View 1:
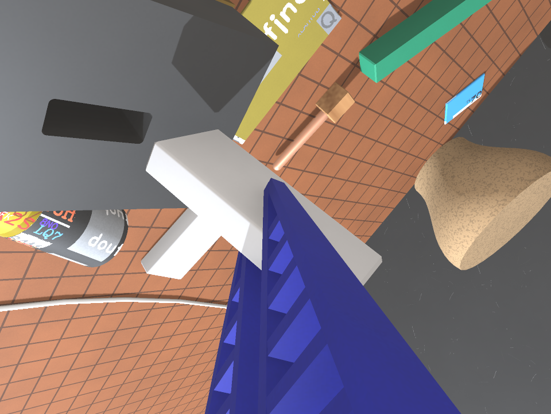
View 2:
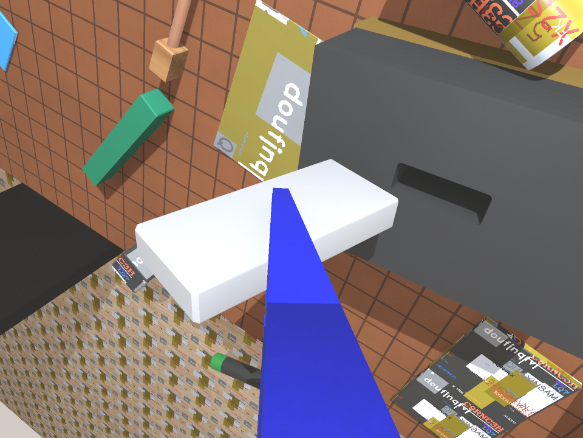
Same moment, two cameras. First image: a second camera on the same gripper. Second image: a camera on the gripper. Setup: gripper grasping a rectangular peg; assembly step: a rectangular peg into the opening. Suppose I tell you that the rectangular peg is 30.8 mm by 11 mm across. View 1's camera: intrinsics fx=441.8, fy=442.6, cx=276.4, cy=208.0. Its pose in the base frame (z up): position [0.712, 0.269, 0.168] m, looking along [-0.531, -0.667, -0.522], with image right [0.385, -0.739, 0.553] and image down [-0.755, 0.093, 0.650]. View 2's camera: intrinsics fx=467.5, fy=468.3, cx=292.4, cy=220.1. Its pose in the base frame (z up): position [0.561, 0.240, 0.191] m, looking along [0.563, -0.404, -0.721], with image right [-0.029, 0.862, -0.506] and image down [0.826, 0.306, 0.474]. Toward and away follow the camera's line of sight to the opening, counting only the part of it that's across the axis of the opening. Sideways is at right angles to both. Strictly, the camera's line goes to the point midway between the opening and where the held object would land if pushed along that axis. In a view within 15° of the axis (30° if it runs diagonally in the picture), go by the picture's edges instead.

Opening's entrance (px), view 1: [100, 123]
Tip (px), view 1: [182, 146]
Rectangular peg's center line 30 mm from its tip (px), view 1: [250, 202]
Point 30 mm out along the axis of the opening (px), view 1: [138, 184]
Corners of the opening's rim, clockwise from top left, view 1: [49, 98], [153, 113], [142, 144], [40, 134]
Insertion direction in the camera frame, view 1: [-0.55, -0.65, 0.52]
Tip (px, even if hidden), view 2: [361, 190]
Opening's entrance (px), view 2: [438, 193]
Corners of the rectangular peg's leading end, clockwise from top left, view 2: [333, 161], [398, 199], [392, 222], [330, 183]
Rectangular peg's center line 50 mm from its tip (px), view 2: [235, 242]
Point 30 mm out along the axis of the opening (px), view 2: [408, 239]
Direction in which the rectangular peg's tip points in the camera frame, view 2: [0.76, -0.32, 0.56]
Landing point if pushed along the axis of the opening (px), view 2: [375, 175]
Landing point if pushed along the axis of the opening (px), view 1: [166, 125]

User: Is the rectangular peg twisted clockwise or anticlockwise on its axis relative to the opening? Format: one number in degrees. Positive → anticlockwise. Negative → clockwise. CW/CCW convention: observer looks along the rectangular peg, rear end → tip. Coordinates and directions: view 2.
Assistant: +3

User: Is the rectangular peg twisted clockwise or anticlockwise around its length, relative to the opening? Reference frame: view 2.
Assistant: Anticlockwise

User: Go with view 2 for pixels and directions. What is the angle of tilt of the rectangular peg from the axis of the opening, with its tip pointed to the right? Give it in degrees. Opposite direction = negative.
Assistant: +19

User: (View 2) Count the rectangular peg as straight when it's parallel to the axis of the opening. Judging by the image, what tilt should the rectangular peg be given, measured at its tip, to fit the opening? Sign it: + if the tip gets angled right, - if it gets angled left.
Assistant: -19°

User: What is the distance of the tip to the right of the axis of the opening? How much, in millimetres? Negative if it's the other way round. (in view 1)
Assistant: +16.7

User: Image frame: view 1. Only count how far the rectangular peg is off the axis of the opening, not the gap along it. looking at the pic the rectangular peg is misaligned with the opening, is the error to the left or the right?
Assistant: to the right

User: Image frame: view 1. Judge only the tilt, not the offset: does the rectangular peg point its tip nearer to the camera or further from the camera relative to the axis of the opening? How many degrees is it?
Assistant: Nearer, 15°

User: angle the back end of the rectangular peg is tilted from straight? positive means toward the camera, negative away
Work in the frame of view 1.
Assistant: -15°
